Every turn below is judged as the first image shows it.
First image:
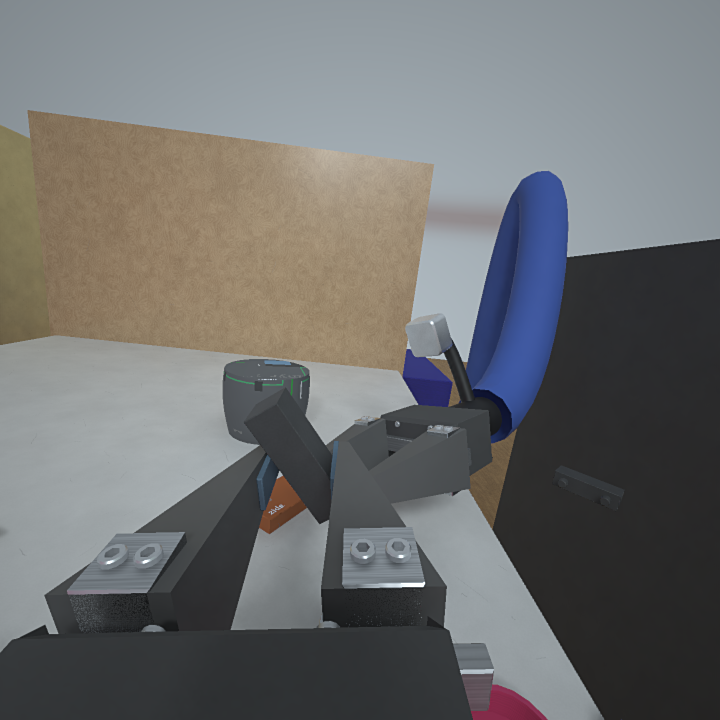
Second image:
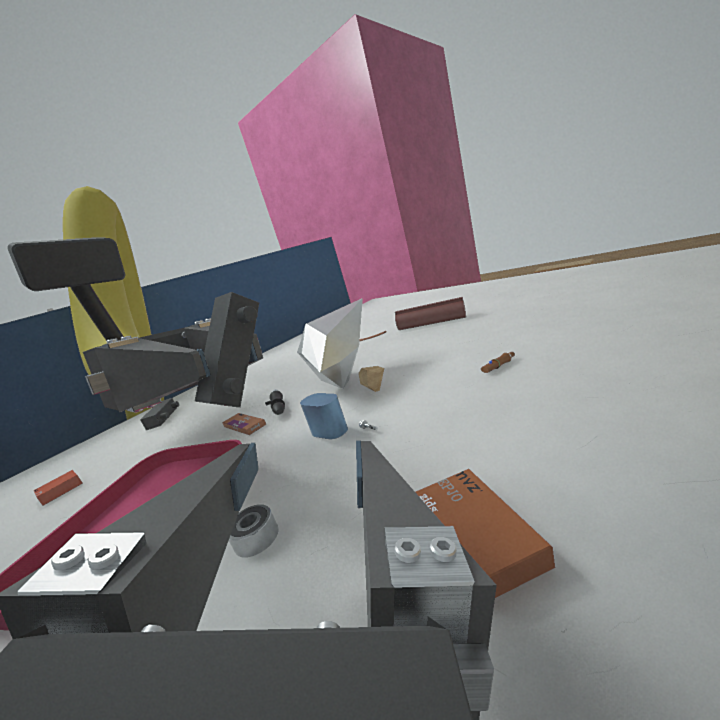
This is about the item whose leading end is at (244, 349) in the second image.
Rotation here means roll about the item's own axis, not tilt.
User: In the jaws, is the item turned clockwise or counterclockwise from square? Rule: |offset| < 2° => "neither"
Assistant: Counterclockwise
